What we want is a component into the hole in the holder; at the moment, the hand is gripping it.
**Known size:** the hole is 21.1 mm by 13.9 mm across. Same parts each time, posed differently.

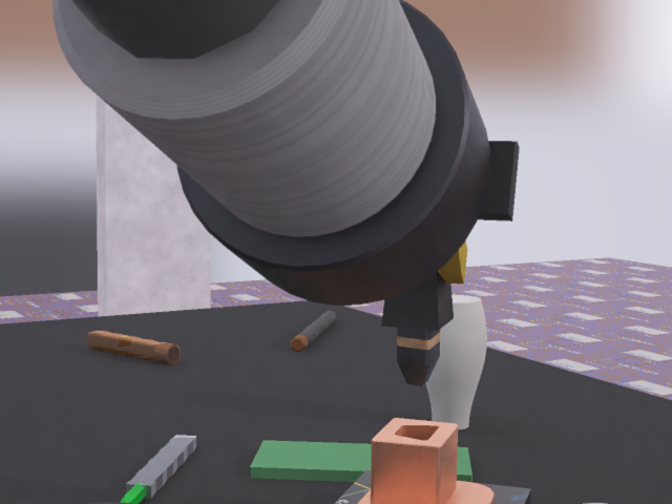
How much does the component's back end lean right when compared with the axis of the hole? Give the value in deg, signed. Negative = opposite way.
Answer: 0
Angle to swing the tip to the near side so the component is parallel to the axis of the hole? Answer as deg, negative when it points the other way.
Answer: 0
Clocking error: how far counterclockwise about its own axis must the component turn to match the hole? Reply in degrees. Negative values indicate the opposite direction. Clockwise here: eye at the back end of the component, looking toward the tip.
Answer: 0
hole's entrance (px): (415, 431)

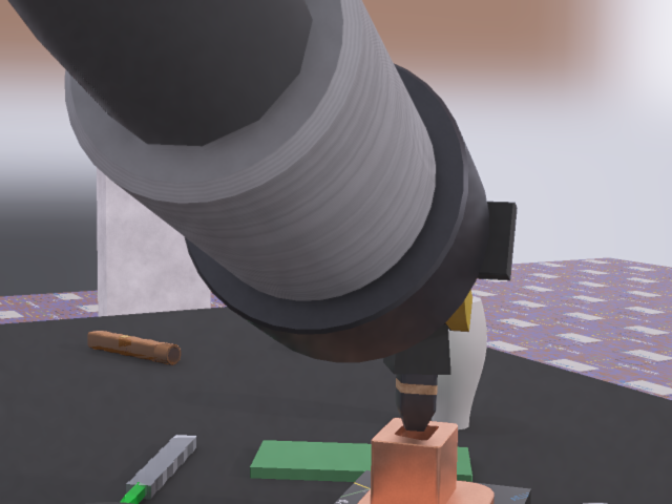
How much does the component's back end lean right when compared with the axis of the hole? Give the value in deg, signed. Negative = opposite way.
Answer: 1
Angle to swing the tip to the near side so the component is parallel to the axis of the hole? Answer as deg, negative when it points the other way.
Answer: -3
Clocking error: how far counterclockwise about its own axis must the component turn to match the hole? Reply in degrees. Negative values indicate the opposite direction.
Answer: -24
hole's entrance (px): (415, 431)

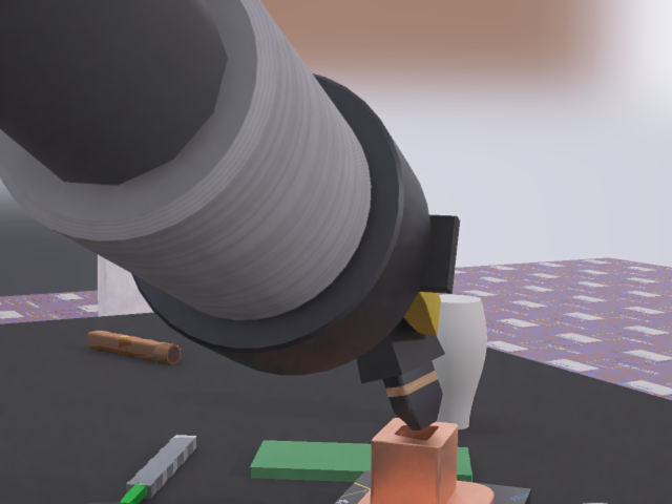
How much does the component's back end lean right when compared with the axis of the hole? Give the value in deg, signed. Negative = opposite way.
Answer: -20
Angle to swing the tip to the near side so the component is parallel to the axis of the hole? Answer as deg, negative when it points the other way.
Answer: -5
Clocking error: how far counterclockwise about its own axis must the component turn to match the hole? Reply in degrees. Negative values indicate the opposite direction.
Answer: 25
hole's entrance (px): (415, 431)

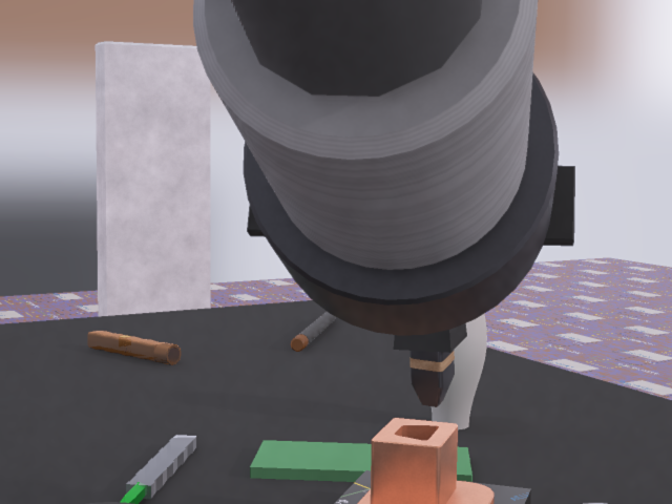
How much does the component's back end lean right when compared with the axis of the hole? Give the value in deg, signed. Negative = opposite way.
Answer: -2
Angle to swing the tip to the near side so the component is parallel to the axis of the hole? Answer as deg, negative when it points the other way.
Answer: 2
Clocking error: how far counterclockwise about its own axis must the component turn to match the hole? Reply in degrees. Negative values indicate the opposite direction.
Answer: 2
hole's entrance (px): (415, 431)

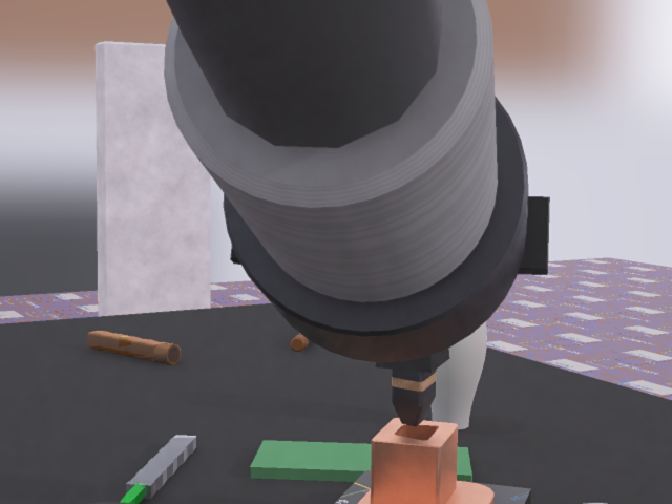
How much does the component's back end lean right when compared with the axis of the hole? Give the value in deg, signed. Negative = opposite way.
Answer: 0
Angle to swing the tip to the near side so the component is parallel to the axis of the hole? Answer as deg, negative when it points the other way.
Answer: 0
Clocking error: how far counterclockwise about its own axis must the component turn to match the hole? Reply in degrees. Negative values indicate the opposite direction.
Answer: 3
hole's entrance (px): (415, 431)

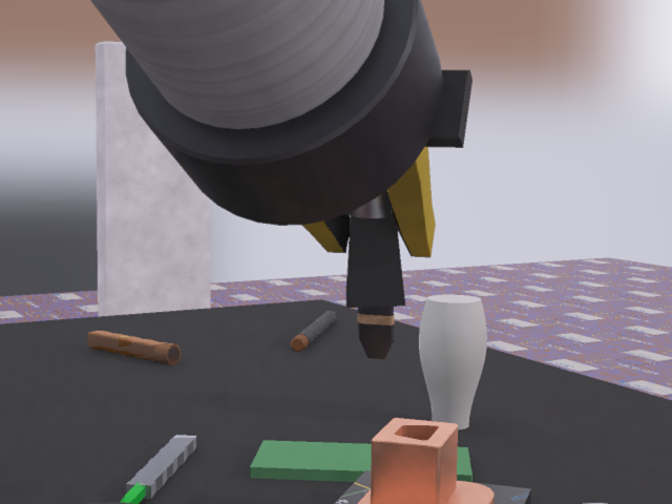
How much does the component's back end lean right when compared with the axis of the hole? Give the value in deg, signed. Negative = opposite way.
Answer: -2
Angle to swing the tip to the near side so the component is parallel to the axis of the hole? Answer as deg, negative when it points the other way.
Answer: 8
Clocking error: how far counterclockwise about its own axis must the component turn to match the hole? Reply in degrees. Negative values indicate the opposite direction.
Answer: -17
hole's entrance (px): (415, 431)

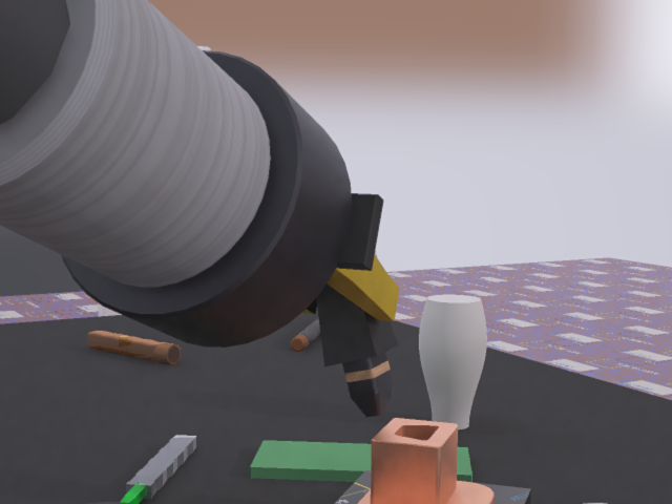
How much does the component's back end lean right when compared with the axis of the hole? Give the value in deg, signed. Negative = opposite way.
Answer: -15
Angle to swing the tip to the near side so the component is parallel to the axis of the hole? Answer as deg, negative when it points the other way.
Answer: -6
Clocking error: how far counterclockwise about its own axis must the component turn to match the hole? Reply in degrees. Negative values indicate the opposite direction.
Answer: 3
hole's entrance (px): (415, 431)

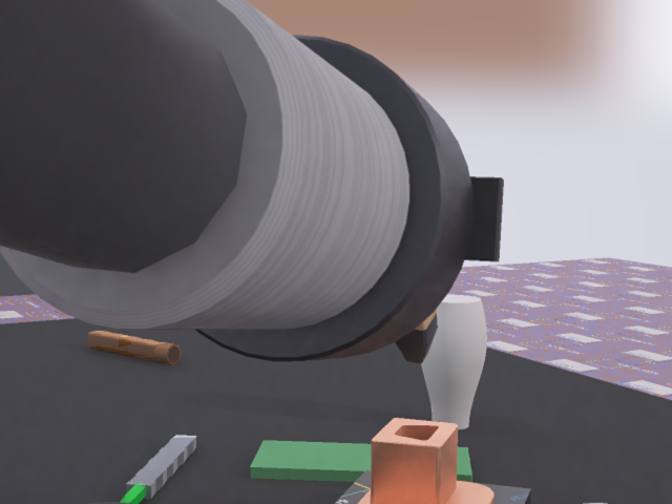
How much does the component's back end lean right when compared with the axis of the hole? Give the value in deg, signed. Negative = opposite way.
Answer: -5
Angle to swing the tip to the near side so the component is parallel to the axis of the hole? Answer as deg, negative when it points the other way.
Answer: 10
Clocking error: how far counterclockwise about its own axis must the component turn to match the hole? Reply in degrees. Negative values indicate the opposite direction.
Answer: 0
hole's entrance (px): (415, 431)
